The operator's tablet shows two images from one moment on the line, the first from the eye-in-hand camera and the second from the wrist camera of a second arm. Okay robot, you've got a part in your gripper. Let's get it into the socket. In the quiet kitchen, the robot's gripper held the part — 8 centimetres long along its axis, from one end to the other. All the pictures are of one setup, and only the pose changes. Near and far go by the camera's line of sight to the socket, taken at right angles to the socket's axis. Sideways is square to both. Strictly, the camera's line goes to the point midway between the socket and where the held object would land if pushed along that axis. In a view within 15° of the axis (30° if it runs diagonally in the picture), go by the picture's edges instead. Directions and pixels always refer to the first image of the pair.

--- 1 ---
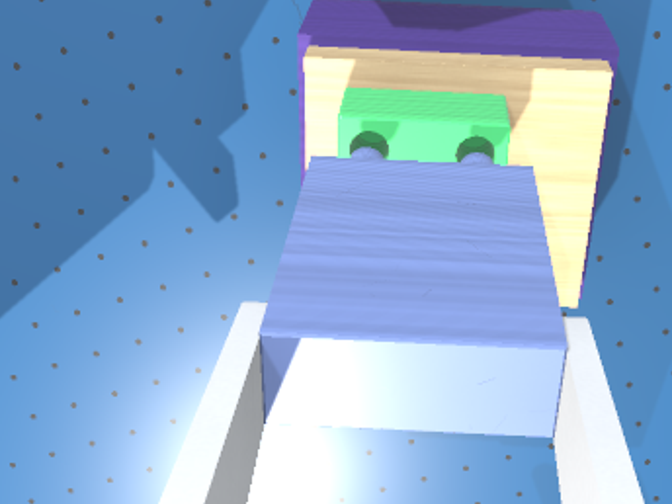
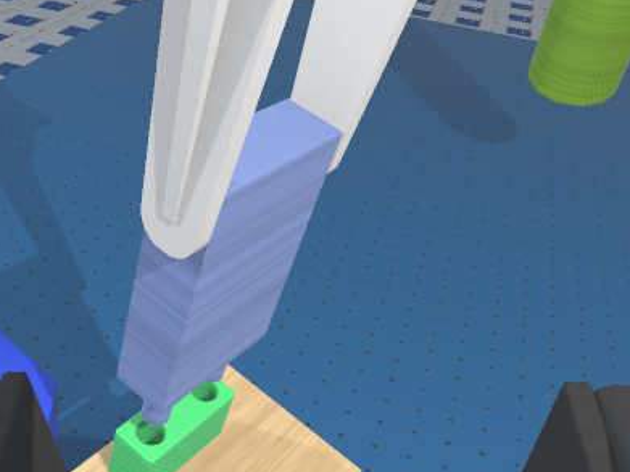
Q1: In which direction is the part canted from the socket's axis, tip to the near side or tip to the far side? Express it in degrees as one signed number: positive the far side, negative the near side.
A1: 0
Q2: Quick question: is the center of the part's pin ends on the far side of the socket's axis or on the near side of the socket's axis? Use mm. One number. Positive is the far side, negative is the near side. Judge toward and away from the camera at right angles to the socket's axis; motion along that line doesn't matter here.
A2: 0.0
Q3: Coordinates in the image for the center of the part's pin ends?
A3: [421, 166]
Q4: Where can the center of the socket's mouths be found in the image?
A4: [422, 152]
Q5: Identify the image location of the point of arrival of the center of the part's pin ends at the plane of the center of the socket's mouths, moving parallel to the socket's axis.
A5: [422, 152]
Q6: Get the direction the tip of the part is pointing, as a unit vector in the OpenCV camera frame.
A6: [0.03, -0.56, 0.83]

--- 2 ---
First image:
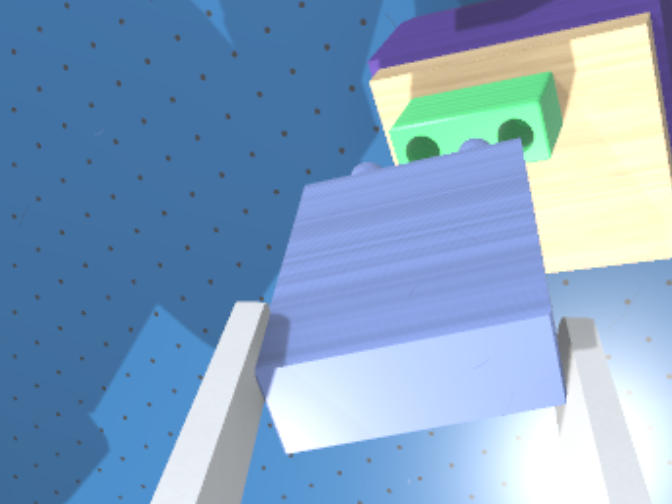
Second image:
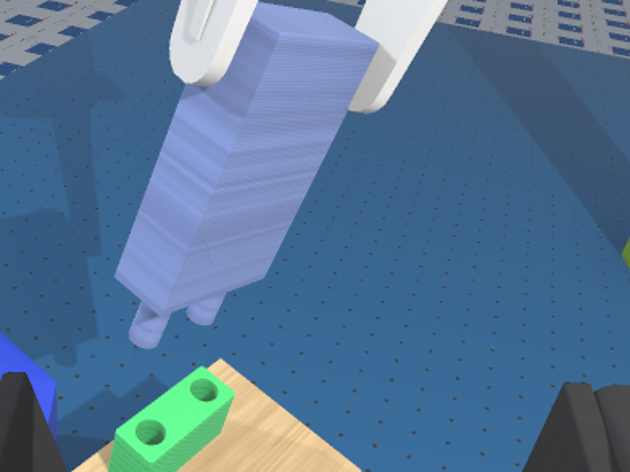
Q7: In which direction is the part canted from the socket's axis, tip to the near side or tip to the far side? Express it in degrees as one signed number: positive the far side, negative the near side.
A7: 9
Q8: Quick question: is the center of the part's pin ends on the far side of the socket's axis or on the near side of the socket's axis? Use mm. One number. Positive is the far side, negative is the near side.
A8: -4.5
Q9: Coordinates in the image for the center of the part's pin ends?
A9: [422, 166]
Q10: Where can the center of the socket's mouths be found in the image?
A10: [468, 144]
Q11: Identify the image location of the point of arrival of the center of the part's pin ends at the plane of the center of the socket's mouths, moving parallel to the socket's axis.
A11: [453, 114]
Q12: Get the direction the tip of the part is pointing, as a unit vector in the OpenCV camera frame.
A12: [0.03, -0.56, 0.83]

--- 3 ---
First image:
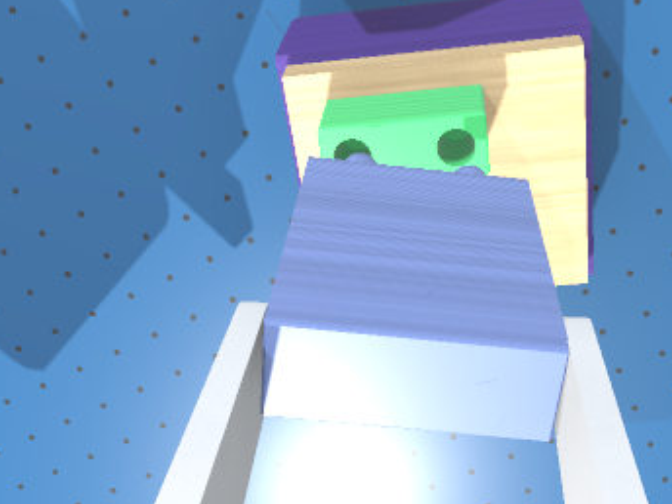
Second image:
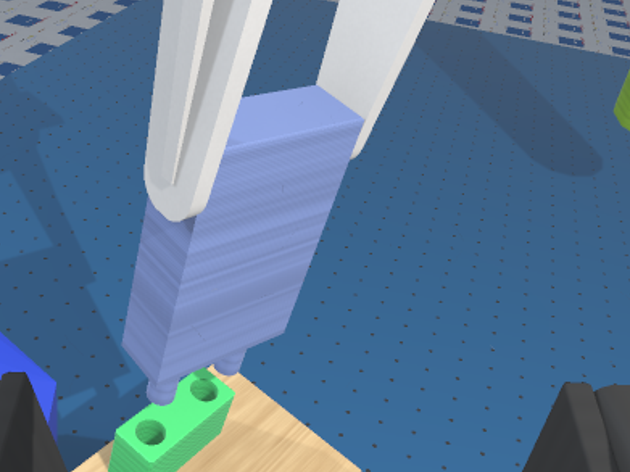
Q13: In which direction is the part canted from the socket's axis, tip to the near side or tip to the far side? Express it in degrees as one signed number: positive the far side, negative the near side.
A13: 2
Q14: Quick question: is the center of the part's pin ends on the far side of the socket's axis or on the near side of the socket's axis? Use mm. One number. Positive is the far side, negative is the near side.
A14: 0.2
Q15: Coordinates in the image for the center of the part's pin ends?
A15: [414, 175]
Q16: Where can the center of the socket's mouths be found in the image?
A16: [404, 152]
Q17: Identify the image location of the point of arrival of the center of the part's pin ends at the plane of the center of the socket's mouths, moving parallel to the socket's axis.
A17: [416, 154]
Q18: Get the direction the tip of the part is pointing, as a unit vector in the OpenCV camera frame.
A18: [0.01, -0.53, 0.85]

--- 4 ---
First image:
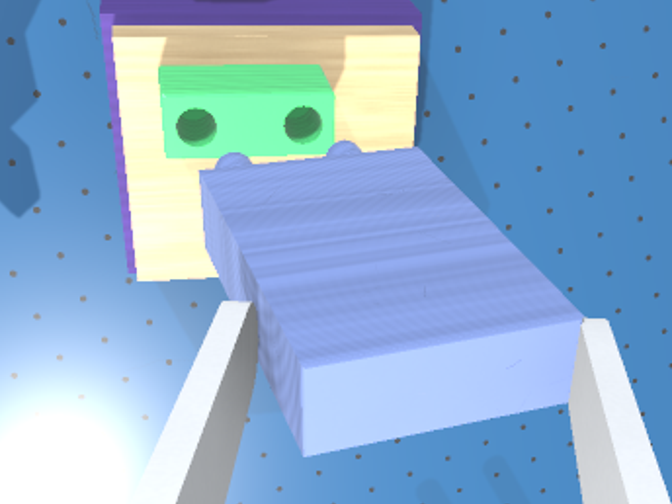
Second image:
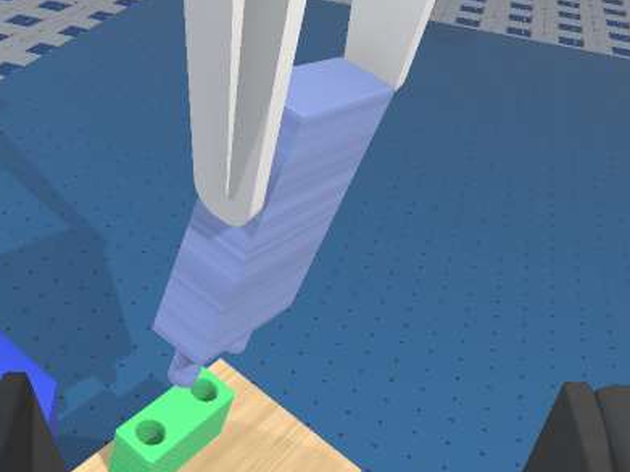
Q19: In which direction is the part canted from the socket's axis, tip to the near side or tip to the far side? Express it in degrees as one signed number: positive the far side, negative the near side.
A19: -3
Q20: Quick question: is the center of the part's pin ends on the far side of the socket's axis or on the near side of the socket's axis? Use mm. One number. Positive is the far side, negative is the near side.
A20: 2.5
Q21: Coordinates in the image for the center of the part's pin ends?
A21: [288, 162]
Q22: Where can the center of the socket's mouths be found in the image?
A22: [250, 126]
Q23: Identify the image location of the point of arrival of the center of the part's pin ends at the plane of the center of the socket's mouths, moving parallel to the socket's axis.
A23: [277, 130]
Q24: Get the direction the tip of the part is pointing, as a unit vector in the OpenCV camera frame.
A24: [-0.36, -0.55, 0.75]

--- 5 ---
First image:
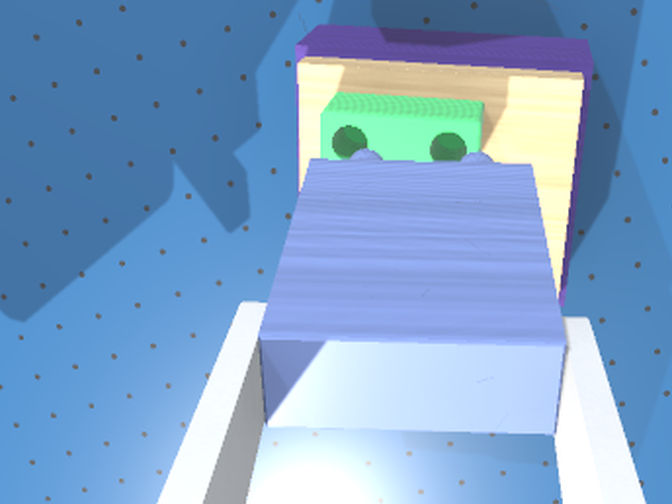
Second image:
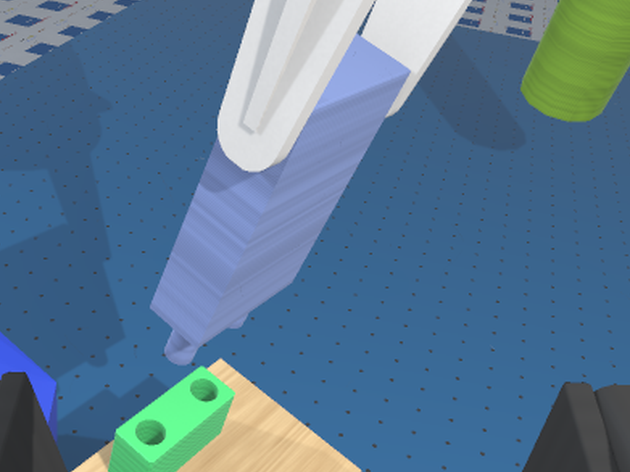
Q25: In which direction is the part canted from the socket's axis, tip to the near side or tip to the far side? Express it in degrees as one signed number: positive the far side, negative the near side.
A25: -3
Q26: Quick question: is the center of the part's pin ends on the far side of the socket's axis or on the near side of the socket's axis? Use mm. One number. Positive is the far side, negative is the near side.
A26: -4.9
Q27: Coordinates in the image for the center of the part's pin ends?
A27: [421, 166]
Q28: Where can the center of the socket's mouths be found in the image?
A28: [398, 146]
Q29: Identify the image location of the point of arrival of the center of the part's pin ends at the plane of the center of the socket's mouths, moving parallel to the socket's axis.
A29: [431, 136]
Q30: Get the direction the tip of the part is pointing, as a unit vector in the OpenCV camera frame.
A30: [0.03, -0.56, 0.83]
